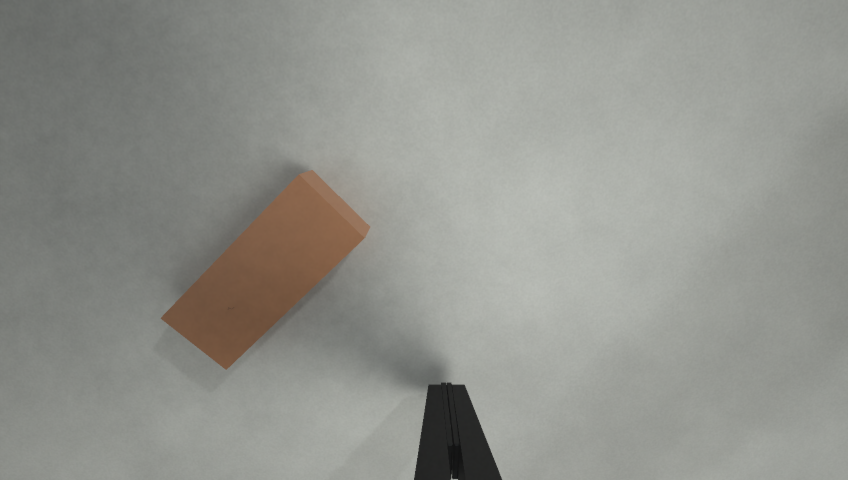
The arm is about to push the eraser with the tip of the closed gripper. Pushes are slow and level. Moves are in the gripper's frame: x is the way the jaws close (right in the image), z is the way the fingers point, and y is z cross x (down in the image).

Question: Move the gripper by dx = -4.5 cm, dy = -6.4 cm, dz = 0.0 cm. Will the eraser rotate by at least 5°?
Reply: Yes.

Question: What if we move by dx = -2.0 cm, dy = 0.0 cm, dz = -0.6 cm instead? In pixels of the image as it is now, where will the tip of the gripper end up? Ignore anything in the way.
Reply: [379, 411]
